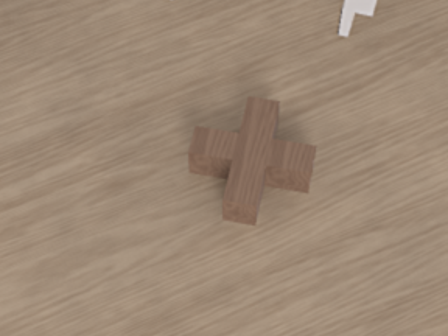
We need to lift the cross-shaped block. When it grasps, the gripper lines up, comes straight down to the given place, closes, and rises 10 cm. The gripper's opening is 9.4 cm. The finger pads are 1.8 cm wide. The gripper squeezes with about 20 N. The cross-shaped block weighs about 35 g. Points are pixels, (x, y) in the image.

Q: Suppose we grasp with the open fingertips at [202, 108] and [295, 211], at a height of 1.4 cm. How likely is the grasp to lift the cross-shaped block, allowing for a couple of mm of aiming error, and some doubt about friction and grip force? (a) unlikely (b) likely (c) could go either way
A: b
